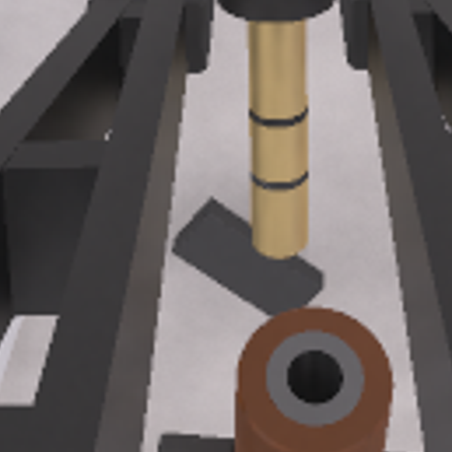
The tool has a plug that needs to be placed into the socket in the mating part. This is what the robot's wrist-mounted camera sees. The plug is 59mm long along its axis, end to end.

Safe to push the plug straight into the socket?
No. Swing the plug's rear end 4.1° right and 18.8° toward the camera, pivoting on its tip. Move the plug 5.1 mm right and 0.8 mm toward the camera. Then push it straight in.
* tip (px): [280, 246]
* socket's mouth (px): [314, 376]
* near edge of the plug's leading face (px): [278, 259]
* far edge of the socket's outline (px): [316, 350]
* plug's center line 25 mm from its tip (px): [277, 40]
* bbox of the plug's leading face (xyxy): [260, 234, 299, 258]
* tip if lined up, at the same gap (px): [325, 256]
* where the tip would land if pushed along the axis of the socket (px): [273, 366]
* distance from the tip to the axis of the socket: 5.2 mm
